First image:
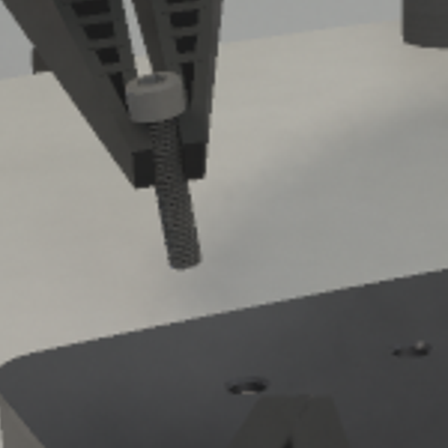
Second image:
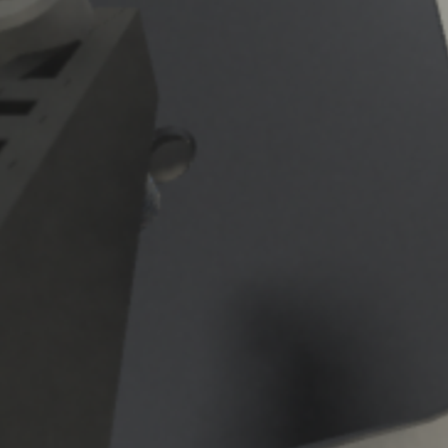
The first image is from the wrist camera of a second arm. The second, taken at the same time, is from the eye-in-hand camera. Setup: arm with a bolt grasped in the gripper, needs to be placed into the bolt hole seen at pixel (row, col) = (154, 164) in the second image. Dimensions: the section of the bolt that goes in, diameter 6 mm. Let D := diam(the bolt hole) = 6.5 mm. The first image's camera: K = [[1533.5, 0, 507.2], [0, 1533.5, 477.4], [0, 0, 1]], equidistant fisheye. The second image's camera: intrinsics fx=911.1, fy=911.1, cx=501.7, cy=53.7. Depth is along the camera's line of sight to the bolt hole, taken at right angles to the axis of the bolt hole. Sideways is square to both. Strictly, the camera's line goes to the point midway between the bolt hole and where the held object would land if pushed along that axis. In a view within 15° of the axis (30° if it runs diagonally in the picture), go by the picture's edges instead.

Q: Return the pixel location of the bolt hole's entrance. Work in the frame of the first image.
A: [247, 385]
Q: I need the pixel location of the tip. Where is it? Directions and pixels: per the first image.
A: [185, 262]
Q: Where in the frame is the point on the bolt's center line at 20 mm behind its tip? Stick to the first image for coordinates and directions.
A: [165, 154]
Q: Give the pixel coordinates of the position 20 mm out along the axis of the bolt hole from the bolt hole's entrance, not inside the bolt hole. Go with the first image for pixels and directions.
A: [239, 270]
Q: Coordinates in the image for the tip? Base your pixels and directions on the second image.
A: [130, 209]
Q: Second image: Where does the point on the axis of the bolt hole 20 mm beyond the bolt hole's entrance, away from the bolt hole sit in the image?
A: [89, 71]
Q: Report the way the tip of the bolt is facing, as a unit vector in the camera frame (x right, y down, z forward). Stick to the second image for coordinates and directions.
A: [-0.04, 0.62, 0.78]
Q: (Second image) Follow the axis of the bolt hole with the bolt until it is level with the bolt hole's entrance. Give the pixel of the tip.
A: [196, 270]
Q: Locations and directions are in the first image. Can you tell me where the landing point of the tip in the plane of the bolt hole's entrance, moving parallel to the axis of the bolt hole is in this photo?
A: [193, 361]
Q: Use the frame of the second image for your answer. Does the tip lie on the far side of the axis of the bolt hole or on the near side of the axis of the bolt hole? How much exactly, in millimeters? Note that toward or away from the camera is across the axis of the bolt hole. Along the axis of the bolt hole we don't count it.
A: Near side, 15 mm
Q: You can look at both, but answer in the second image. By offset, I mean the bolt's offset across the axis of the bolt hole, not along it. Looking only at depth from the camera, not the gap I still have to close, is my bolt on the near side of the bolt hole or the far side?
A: It's on the near side.
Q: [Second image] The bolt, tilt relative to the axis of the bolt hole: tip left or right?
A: Left
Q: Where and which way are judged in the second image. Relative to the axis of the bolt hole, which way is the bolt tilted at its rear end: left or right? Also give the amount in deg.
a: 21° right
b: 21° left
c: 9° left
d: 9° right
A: d
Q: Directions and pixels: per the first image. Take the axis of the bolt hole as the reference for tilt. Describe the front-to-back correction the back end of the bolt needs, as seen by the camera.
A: Leaning away from the camera
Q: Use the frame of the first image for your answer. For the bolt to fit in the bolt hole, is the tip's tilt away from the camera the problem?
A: Yes
